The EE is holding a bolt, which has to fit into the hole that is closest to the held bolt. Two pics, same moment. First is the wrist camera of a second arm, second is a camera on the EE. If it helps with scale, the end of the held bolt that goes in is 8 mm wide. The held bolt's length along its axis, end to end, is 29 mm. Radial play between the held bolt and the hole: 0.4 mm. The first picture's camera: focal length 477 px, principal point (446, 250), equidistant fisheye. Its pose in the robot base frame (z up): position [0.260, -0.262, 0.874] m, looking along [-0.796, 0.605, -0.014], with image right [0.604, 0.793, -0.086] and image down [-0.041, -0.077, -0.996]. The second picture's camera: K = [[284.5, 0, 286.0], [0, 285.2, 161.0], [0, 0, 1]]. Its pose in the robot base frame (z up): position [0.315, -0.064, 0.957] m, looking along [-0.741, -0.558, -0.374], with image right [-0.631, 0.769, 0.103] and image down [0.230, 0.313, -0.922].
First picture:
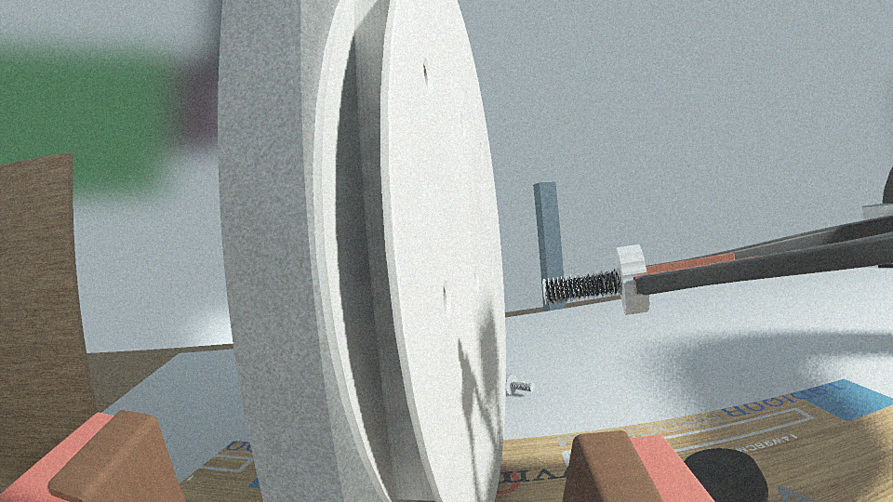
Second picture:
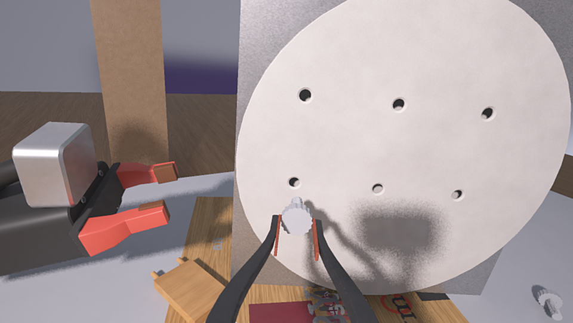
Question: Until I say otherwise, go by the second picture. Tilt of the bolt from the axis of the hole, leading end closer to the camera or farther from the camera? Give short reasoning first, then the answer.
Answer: If it were straight, the bolt would be seen about 31° from end-on
It's seen about 26° from end-on
Its rear end leans 31 - 26 = 5° closer to the camera, so its leading end points farther from the camera
=> Farther

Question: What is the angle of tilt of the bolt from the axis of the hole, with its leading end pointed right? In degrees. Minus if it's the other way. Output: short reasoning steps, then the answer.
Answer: Leading end at (296, 201)
20 mm back along its center line: (296, 215)
If it were straight, that would be at (299, 217)
The difference has a component of 2.1 px left
At about 1.59 px/mm, that's 2.1 / 1.59 = 1.3 mm
Its rear end leans asin(1.3 / 20) = 4° that way, so its leading end points right
=> 4

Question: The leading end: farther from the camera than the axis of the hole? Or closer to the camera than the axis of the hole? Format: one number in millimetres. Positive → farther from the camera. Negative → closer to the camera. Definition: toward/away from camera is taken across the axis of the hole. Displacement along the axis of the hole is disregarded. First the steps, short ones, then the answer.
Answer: The second picture: leading end at (296, 201), hole at (294, 182)
The first picture: leading end at (544, 292), hole at (447, 299)
Let g be the gap along the axis, d the offset away from the second picture's camera, and s the offset to the right in the second picture
s ≈ -0.1 mm
In the second picture it looks 12.6 mm out along the axis: 0.45 g + 0.89 d = 12.6
In the first picture it looks 27.8 mm out along the axis: 0.98 g + 0.07 d + 0.19 s = 27.8
Solving: g = 28.4 mm, d = -0.2 mm
=> -0.2
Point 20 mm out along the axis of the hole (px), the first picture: (515, 295)
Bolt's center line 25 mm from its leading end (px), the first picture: (630, 280)
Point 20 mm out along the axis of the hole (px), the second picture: (296, 195)
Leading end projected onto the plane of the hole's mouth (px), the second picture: (294, 182)
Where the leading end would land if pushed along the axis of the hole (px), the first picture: (447, 299)
